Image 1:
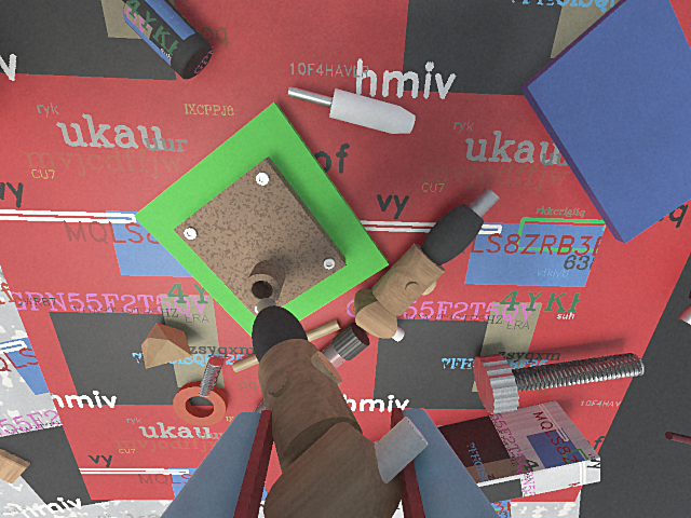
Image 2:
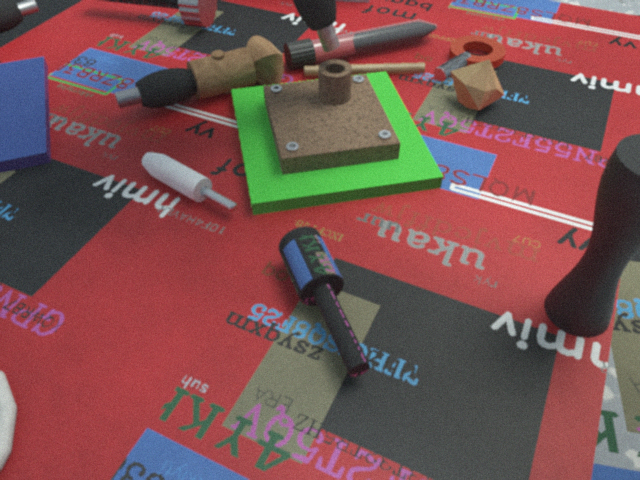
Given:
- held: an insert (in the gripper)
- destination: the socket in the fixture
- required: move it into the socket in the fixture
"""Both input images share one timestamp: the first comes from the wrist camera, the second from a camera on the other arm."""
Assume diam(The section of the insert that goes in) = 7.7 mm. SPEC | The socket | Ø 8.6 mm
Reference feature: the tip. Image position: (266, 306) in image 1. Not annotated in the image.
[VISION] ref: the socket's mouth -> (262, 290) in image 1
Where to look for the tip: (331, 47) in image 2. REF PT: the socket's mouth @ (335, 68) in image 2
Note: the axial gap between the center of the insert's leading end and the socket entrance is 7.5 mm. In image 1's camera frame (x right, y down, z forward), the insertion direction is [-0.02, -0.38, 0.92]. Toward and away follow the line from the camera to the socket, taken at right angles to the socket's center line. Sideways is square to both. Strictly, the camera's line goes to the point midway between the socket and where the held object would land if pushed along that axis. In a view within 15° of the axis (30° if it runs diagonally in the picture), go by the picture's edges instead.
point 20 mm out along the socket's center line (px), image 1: (249, 316)
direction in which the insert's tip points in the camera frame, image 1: [-0.39, -0.35, 0.85]
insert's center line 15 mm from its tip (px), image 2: (319, 14)
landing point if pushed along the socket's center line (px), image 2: (331, 63)
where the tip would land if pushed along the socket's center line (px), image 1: (269, 296)

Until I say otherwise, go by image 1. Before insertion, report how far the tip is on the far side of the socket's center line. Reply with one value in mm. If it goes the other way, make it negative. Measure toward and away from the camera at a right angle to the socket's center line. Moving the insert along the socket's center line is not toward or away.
1.5

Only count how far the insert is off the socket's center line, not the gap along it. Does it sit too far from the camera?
Yes.

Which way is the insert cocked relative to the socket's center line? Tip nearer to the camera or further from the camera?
further

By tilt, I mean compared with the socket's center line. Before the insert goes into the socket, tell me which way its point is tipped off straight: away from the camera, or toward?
Away
